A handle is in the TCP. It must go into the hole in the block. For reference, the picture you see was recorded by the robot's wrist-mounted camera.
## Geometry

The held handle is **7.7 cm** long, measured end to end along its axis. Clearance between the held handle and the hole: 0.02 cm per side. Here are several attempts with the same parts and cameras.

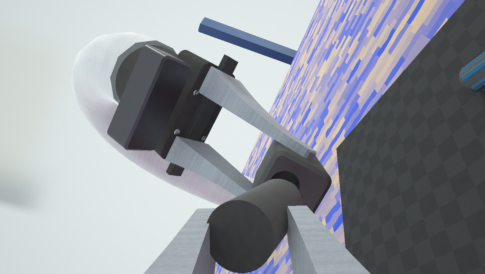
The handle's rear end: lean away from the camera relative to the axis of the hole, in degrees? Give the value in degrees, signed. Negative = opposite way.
-12

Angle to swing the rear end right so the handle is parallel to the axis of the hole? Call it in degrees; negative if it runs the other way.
9

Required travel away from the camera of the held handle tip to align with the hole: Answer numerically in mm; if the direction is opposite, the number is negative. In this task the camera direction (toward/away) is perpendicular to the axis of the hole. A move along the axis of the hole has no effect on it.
0.1
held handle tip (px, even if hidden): (285, 197)
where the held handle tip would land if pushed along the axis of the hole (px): (284, 185)
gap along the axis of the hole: 19.7 mm

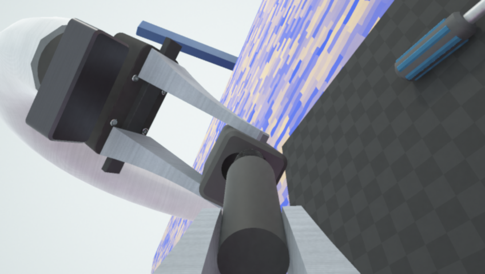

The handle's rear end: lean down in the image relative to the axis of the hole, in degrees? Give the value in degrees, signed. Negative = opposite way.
7

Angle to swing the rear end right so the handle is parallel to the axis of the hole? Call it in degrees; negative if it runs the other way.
5

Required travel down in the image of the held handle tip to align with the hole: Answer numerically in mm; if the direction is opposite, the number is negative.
3.1
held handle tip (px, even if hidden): (250, 164)
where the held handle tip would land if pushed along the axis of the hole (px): (249, 162)

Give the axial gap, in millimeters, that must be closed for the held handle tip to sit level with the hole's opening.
Can't tell exactly from nearly end-on: roughly 2 to 18 mm. A side view would settle it.

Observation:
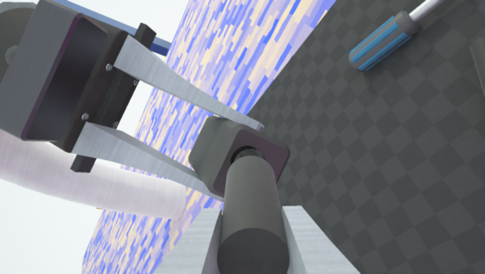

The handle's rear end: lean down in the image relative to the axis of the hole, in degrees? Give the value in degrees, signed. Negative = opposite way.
4

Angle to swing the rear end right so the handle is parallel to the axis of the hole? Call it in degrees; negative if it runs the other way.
19

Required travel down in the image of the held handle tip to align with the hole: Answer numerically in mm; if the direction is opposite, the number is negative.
0.0
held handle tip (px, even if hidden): (250, 164)
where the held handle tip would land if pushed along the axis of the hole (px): (246, 162)
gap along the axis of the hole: 5.9 mm

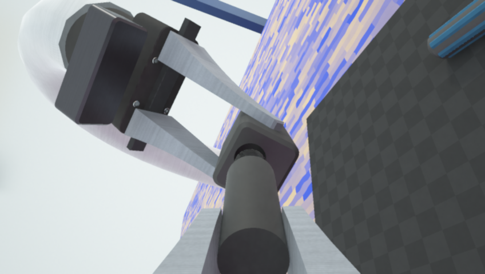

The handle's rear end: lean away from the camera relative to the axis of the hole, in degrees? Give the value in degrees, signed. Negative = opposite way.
0

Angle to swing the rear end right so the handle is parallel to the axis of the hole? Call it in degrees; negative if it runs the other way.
0

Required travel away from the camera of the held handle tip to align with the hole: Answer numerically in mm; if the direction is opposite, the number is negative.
0.0
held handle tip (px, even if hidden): (250, 164)
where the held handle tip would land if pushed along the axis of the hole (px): (250, 158)
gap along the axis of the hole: 9.6 mm

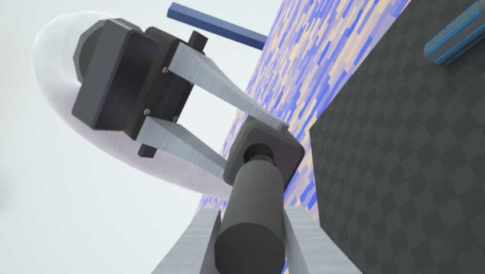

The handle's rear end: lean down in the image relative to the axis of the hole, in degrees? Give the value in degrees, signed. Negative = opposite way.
0

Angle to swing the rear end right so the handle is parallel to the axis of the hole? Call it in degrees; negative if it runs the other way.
4

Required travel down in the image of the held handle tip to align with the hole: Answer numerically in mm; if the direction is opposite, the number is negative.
-1.9
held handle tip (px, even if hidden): (261, 170)
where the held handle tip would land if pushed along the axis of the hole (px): (259, 161)

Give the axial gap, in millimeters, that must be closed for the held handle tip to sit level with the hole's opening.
Can't tell exactly from nearly end-on: roughly 15 to 33 mm. A side view would settle it.

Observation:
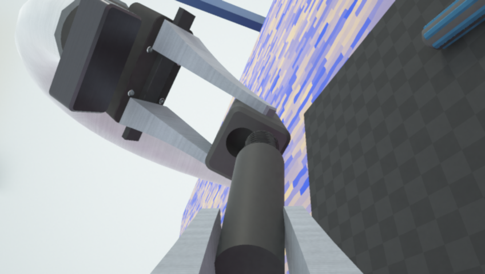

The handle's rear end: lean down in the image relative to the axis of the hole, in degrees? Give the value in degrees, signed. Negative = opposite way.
10

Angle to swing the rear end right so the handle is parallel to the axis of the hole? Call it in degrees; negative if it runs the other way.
5

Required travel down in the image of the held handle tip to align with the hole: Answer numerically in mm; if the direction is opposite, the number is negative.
2.2
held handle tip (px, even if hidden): (261, 145)
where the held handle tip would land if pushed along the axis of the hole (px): (260, 139)

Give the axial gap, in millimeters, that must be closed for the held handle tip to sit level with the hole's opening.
Can't tell exactly from nearly end-on: roughly 10 to 28 mm. A side view would settle it.
